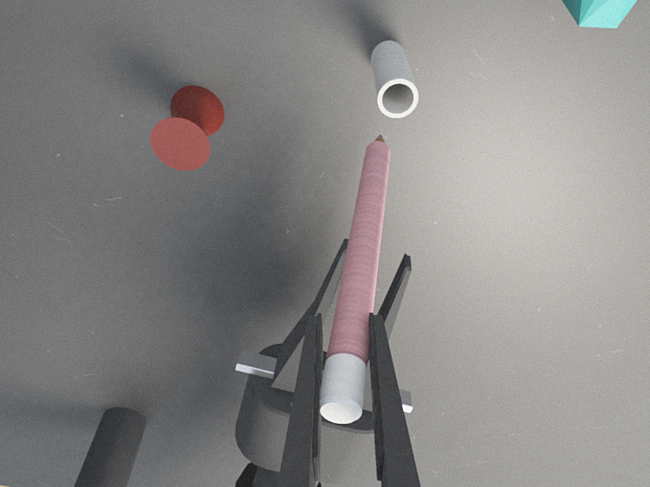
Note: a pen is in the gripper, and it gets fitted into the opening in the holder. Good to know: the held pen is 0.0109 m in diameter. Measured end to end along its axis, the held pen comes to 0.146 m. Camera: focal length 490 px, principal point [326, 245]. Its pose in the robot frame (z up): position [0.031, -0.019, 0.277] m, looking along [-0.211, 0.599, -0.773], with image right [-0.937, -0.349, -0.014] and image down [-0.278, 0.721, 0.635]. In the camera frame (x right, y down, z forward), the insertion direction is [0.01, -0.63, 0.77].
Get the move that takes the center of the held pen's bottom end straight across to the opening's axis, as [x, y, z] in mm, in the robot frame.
[-2.9, -15.2, 0.0]
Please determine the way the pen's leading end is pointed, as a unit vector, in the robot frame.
[-0.13, -0.05, -0.99]
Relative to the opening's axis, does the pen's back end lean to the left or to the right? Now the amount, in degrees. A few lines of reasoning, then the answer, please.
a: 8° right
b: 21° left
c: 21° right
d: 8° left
Leading end at [380, 135]
50 mm back along its center line: [371, 194]
If it were straight, that would be at [389, 195]
The difference has a component of 17.4 px to the left
At about 2.59 px/mm, that's 17.4 / 2.59 = 6.7 mm
Its back end leans asin(6.7 / 50) = 8° that way, so its leading end points to the right
Final answer: d
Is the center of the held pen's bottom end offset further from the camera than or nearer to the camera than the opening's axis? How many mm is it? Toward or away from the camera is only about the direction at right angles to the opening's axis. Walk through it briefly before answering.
Leading end at [380, 135], opening at [397, 99]
Gap along the axis ≈ 10.9 mm
Pushed straight in, it lands at [378, 125]
Its miss has a component of 21.1 px further from the camera
Scale that way ≈ 1.96 px/mm
Offset = 21.1 / 1.96 = 10.8 mm
Final answer: further, 10.8 mm
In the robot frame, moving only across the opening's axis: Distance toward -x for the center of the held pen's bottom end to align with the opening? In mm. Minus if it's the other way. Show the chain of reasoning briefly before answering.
Move to the right ≈ 11.1 mm, along [-0.82, -0.58, 0.00]
Move further from the camera ≈ -10.8 mm, along [-0.58, 0.82, 0.00]
x: 11.1 × -0.82 + -10.8 × -0.58 = -2.8 mm
Final answer: 2.8
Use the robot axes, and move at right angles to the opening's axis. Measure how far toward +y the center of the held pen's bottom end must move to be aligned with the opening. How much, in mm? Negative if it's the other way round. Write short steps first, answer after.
Move to the right ≈ 11.1 mm, along [-0.82, -0.58, 0.00]
Move further from the camera ≈ -10.8 mm, along [-0.58, 0.82, 0.00]
y: 11.1 × -0.58 + -10.8 × 0.82 = -15.3 mm
Final answer: -15.3
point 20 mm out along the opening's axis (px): [402, 117]
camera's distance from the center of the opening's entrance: 24.1 cm
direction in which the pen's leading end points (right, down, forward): [0.15, -0.63, 0.76]
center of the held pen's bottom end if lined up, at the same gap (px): [400, 108]
